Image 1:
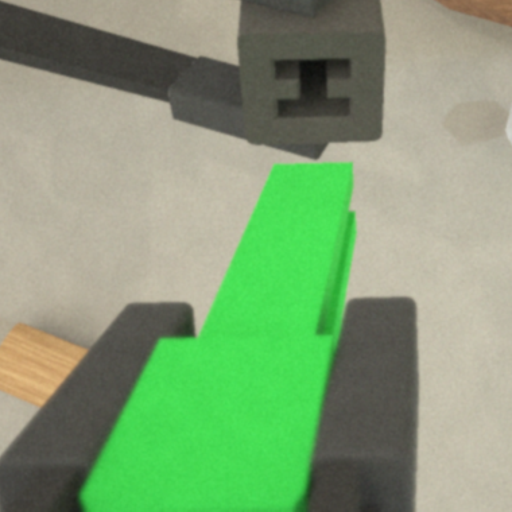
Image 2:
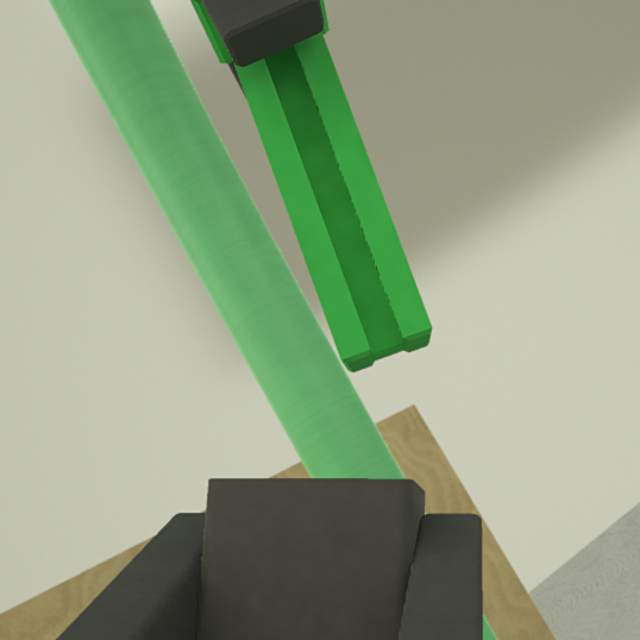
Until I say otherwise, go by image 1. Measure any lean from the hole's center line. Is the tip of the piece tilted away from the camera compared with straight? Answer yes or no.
yes

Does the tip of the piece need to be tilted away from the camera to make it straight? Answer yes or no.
no

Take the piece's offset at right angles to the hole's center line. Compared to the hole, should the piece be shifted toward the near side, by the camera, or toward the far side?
Toward the near side, 8.9 mm.

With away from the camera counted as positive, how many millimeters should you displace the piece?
-8.9 mm

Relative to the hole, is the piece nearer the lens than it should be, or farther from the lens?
Farther

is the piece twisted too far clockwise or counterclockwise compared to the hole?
counterclockwise

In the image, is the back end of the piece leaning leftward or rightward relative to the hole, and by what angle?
Leftward, 8°

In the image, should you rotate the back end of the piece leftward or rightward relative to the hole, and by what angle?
Rightward, 8°
